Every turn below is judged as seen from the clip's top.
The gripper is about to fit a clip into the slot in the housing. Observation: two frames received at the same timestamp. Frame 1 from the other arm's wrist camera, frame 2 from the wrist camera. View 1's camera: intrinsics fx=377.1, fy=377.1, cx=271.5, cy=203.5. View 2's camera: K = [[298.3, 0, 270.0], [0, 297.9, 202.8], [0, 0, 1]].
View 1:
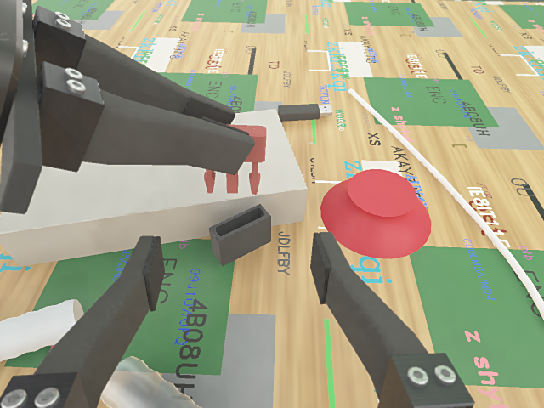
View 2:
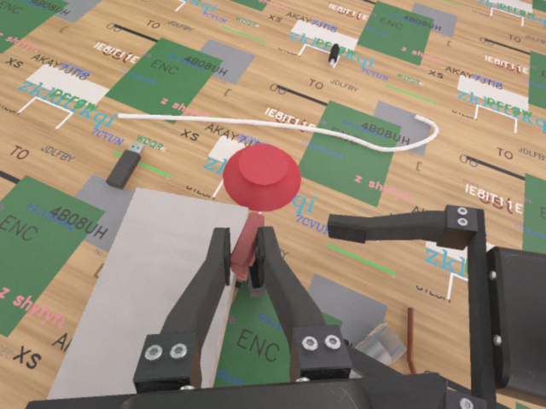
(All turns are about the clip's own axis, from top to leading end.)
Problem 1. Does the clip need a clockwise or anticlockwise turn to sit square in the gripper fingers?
anticlockwise
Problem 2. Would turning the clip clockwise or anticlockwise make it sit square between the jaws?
anticlockwise
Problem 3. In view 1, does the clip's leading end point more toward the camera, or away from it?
away
